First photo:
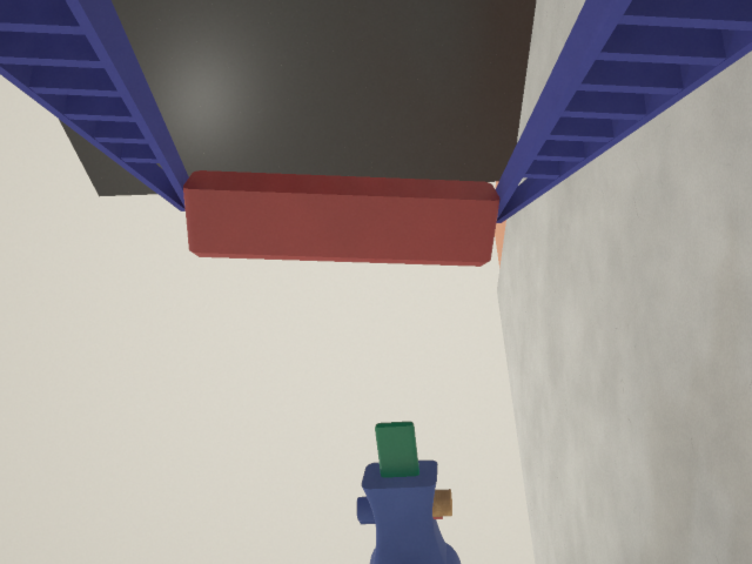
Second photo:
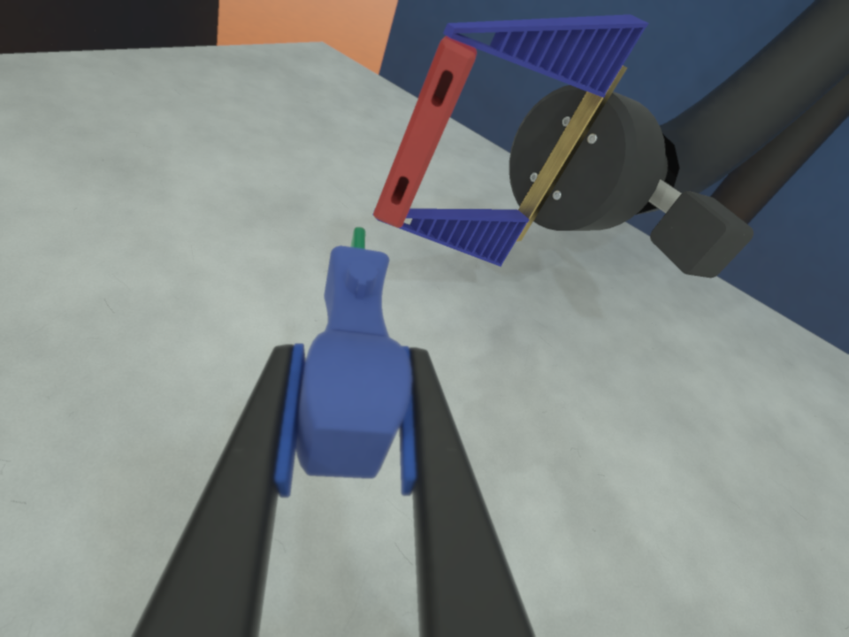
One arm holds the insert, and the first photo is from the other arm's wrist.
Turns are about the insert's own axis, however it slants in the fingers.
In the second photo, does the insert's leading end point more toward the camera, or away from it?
away

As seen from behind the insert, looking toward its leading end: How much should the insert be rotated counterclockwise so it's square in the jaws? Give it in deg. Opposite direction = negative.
8
